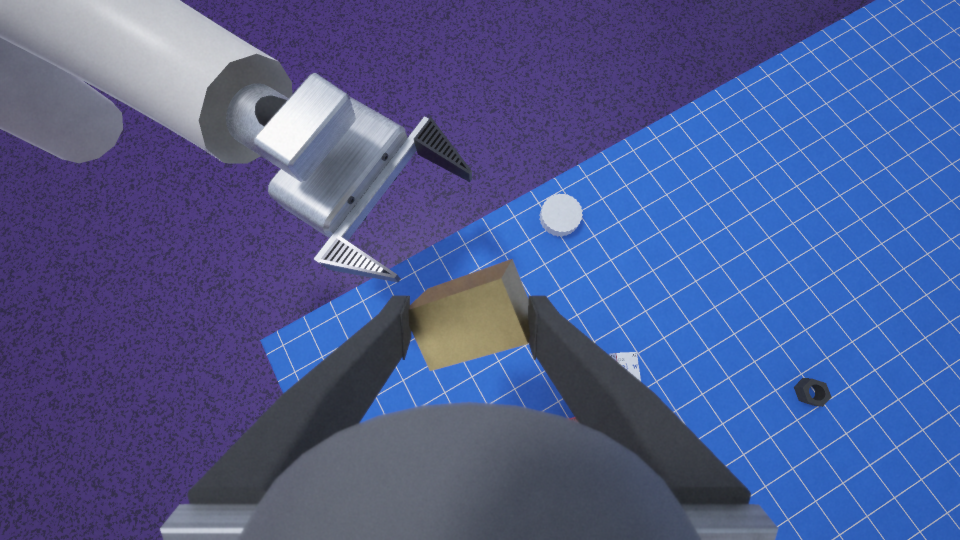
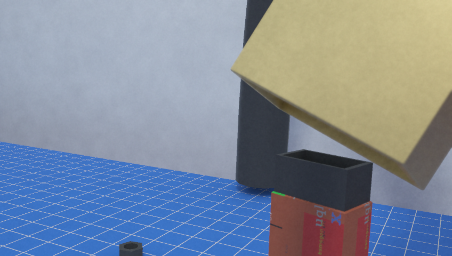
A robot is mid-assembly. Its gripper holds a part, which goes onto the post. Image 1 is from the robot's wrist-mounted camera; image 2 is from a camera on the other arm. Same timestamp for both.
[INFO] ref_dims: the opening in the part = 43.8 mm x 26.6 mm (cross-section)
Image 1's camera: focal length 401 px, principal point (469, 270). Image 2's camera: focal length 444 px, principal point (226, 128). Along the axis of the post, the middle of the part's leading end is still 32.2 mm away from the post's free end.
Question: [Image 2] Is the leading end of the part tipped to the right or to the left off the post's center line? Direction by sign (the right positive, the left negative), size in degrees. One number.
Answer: -28.2
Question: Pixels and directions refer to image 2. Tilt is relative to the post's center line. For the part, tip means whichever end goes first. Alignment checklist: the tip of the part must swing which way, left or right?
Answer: right
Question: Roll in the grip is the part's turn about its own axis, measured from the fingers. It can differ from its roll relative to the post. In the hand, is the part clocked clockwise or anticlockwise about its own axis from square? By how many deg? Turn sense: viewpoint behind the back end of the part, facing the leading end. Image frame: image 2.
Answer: 23.2 degrees anticlockwise
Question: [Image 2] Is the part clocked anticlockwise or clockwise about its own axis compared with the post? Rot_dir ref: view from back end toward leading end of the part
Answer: Anticlockwise
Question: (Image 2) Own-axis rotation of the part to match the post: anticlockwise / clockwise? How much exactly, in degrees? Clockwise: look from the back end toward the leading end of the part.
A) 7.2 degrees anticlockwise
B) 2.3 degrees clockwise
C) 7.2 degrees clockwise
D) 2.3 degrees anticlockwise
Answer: C
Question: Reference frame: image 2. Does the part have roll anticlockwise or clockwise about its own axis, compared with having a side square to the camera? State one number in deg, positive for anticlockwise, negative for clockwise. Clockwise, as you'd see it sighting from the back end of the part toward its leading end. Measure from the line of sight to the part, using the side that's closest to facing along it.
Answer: -23.8
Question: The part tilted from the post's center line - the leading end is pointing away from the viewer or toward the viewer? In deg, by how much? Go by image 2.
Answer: 13.5 degrees toward
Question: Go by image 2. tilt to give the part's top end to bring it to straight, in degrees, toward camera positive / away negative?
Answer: +13.5°
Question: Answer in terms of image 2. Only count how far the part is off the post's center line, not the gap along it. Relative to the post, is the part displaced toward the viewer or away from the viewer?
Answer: Toward the viewer
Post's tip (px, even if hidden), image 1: (638, 471)
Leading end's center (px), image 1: (480, 301)
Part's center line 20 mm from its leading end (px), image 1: (470, 315)
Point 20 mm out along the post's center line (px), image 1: (653, 481)
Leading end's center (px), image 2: (325, 129)
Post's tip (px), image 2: (323, 158)
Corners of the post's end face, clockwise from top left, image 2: (275, 154), (303, 149), (373, 162), (347, 170)
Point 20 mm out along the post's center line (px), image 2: (325, 120)
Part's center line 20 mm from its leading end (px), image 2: (369, 61)
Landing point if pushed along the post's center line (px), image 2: (317, 252)
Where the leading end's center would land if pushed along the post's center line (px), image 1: (480, 309)
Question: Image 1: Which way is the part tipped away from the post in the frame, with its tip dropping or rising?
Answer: rising
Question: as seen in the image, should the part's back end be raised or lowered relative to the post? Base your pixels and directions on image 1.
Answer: it should be raised.
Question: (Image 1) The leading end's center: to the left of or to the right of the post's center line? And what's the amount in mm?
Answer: 82.8 mm left
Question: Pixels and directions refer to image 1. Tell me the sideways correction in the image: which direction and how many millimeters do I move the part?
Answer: Right, 82.8 mm
